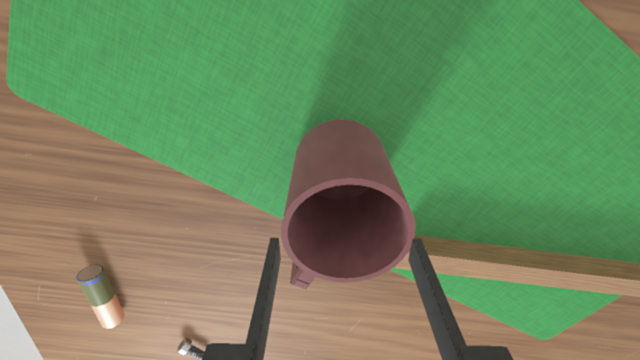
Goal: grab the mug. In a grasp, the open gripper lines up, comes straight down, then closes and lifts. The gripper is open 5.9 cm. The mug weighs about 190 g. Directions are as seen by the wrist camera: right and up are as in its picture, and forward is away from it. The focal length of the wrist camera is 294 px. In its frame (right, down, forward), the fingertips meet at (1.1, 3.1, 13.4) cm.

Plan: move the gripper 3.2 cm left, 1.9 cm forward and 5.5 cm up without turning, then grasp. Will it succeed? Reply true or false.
false

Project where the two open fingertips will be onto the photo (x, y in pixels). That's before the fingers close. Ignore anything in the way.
(224, 133) and (337, 133)

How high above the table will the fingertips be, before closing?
6.1 cm

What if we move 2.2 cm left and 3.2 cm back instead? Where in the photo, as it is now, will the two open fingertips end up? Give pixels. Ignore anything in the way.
(204, 269) and (373, 270)

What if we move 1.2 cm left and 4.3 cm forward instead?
(270, 231) and (368, 231)
